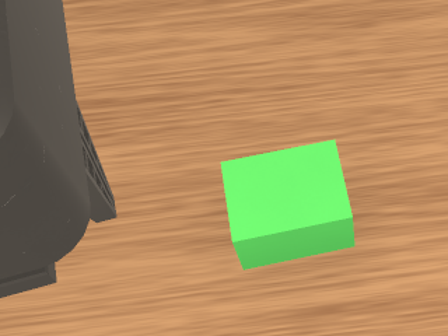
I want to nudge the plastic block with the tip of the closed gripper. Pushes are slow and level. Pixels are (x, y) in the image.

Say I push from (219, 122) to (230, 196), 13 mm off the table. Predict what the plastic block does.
It slides, and turns counterclockwise by about 25° (seen from above).
